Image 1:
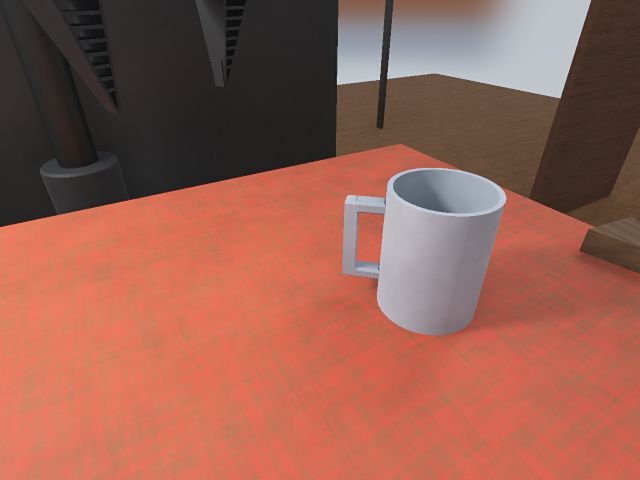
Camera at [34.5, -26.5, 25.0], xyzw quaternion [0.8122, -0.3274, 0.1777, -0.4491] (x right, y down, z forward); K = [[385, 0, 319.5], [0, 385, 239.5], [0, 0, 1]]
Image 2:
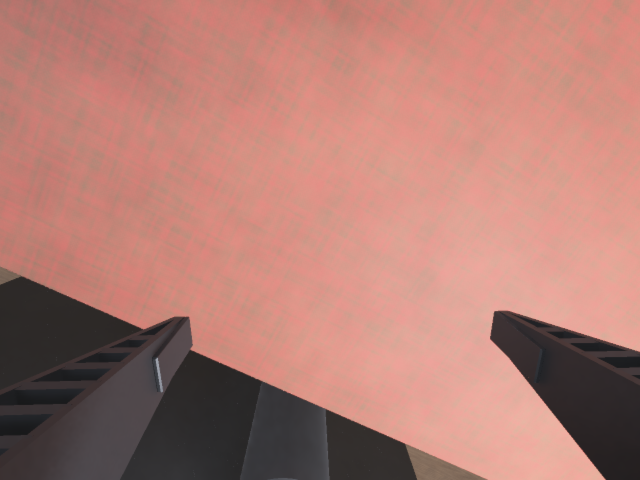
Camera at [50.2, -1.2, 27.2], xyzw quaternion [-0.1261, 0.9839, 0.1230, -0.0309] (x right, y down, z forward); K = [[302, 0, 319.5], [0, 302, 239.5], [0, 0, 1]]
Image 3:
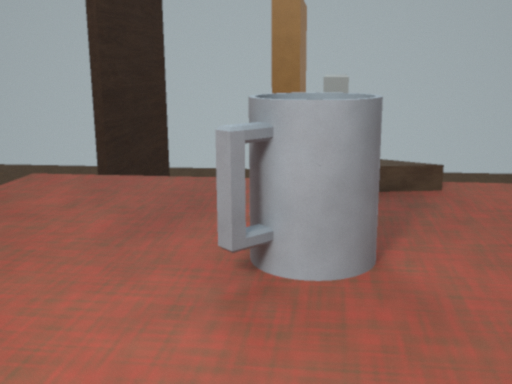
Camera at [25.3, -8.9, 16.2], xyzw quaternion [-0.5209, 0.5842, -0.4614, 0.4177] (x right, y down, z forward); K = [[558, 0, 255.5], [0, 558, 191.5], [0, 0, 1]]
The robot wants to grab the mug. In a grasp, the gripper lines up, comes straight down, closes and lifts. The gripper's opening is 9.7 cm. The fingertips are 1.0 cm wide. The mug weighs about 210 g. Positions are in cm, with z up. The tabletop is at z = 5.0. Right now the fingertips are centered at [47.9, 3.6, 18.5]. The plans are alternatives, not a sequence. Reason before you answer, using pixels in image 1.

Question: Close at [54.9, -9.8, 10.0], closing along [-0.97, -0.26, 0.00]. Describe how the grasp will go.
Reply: Open fingertips: [329, 253] and [385, 199]
Their height above the table: 5.0 cm
Way in: clear.
The fingers overlap it by 3.2 cm from their tips.
Width at the pads: 1.1 cm
Once gripped, the pads press on it head-on.
Weight: about 210 g
Center of mass: [423, 255], 5.6 cm horizontally from the middle of where it's gripped
The pads can hold that.
Answer: It's held firmly, and lifts cleanly.

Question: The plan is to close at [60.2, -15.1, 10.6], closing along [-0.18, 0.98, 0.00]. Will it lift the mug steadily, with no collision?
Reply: Open fingertips: [401, 201] and [527, 236]
Their height above the table: 5.6 cm
Way in: clear.
The fingers overlap it by 3.8 cm from their tips.
They meet a corner or a slope.
That's too steep for friction to hold.
Answer: No.

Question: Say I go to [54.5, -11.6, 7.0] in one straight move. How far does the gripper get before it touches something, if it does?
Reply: Path of the gripper's tip: [175, 97] to [373, 266]
Height above the table: 13.5 cm to 2.0 cm
After 19.4 cm, the body of the gripper hits the mug at [391, 177].
Answer: About 19.4 cm
